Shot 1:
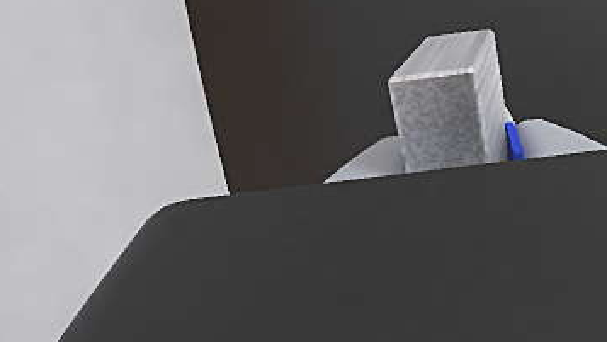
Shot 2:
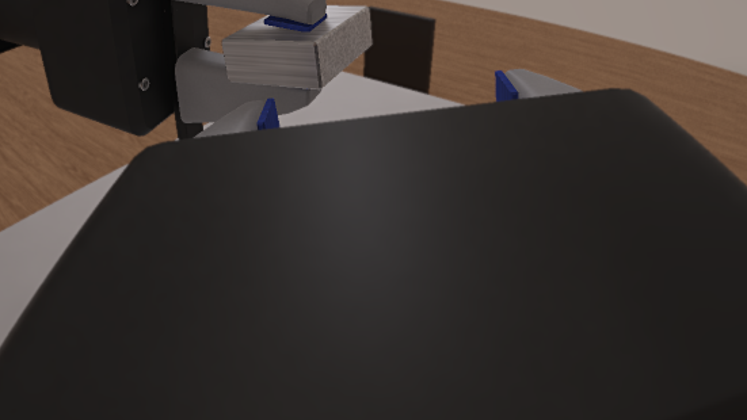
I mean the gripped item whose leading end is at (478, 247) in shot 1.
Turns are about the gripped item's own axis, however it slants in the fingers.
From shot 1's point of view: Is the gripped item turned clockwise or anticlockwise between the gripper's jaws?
Clockwise
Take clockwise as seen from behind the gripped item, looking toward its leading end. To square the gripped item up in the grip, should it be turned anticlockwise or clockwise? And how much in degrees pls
10° anticlockwise
